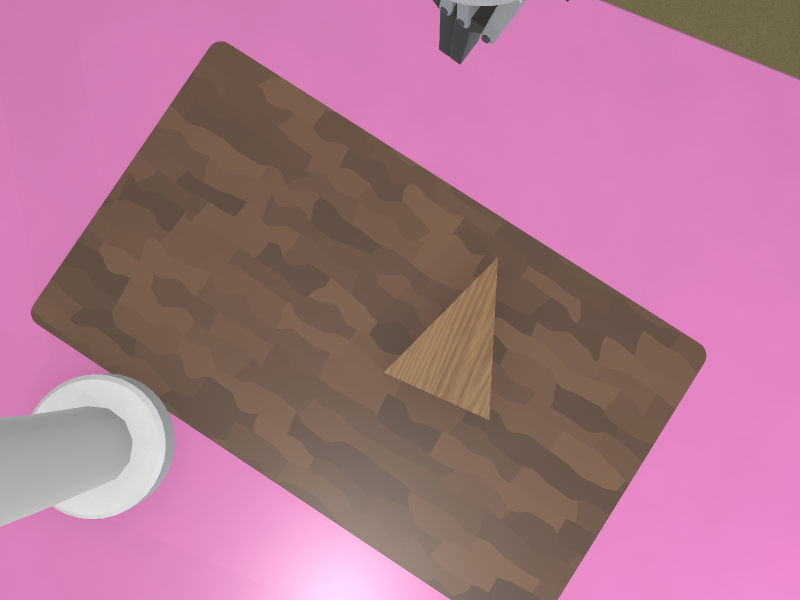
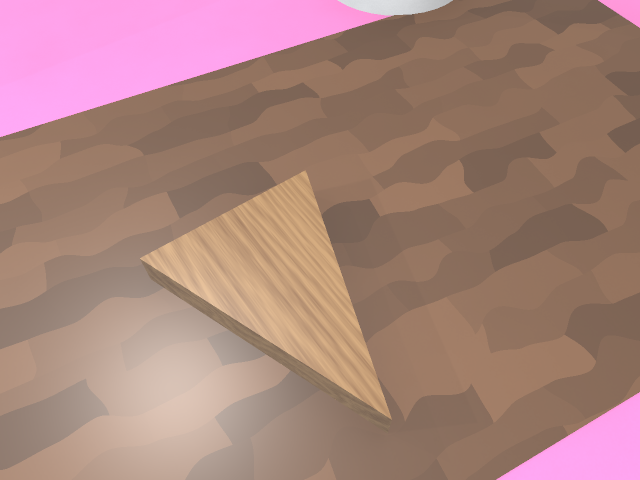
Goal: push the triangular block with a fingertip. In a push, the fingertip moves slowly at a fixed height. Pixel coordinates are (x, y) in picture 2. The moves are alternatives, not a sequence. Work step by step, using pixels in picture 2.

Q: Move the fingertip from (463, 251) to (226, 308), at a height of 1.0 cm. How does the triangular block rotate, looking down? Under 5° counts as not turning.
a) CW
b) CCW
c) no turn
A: Center of mass: (274, 279)
Looking along the push, its line passes 0.9 cm left of the center of mass.
Pushing on the left turns it clockwise.
Answer: a

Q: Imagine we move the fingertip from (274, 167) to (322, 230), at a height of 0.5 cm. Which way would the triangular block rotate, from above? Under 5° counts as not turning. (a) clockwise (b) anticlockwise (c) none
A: Center of mass: (274, 279)
Looking along the push, its line passes 2.7 cm left of the center of mass.
Pushing on the left turns it clockwise.
Answer: a

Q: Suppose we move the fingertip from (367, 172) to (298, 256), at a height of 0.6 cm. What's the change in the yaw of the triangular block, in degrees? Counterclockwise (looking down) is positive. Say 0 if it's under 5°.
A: Center of mass: (274, 279)
The line of the push goes through the center of mass.
The fingertip meets that side 41° from head-on, so it slides along it, and the force ends up right of the center of mass.
That turns it counterclockwise.
Answer: 8

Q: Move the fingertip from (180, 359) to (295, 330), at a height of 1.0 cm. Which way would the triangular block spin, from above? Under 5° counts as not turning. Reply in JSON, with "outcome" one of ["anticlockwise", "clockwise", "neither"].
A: Center of mass: (274, 279)
Looking along the push, its line passes 2.3 cm right of the center of mass.
Pushing on the right turns it counterclockwise.
Answer: {"outcome": "anticlockwise"}

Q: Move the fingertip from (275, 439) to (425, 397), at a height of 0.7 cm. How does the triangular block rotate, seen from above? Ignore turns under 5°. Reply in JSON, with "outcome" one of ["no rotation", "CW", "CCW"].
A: Center of mass: (274, 279)
Looking along the push, its line passes 5.5 cm right of the center of mass.
Pushing on the right turns it counterclockwise.
Answer: {"outcome": "CCW"}

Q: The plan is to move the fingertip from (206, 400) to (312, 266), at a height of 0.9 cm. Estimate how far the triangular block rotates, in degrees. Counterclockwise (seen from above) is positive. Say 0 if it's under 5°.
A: Center of mass: (274, 279)
Looking along the push, its line passes 0.9 cm right of the center of mass.
Pushing on the right turns it counterclockwise.
Answer: 31

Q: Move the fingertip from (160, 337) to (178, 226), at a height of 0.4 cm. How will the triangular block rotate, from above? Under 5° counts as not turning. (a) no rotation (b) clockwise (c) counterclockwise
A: Center of mass: (274, 279)
Looking along the push, its line passes 4.0 cm left of the center of mass.
Pushing on the left turns it clockwise.
Answer: b
